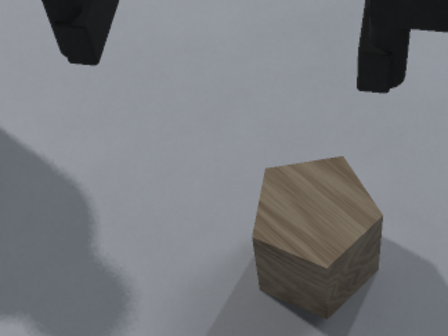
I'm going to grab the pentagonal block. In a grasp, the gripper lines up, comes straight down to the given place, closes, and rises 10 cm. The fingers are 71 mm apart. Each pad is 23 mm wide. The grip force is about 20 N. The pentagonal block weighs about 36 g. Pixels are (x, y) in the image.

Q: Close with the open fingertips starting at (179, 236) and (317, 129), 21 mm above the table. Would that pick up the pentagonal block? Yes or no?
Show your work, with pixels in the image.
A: Way in: clear.
The fingers overlap it by 21 mm from their tips.
They meet a corner or a slope.
That's too steep for friction to hold.
Answer: No
